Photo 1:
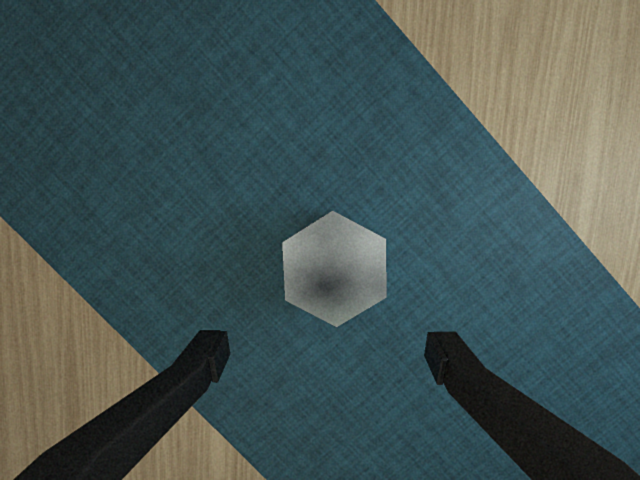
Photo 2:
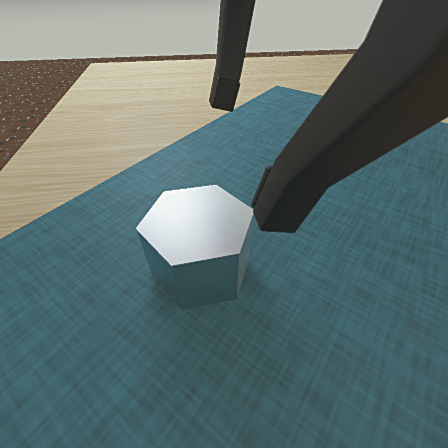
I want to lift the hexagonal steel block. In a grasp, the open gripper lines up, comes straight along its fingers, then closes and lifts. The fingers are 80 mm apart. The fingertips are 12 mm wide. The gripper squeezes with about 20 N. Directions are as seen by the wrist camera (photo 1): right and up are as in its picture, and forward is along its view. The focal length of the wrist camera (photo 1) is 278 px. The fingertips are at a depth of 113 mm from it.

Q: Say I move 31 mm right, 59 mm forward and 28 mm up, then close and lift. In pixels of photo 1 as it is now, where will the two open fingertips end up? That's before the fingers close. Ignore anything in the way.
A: [309, 262] and [438, 262]

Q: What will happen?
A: A finger hits the hexagonal steel block on the way in.
